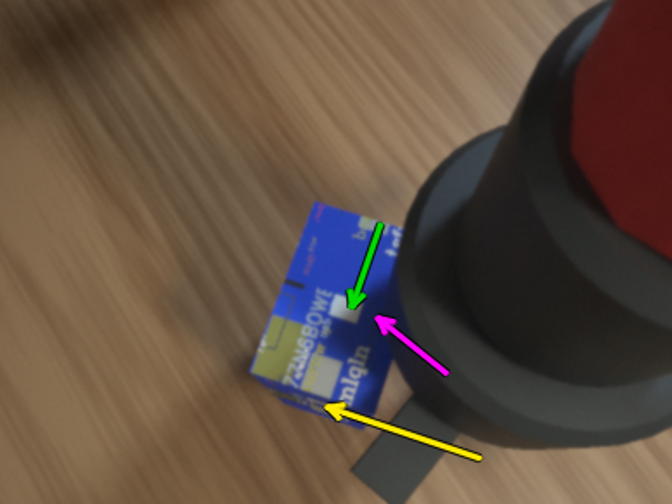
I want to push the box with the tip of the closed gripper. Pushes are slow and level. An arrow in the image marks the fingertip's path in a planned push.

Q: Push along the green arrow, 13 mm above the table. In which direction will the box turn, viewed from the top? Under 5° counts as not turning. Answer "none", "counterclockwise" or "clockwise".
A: none
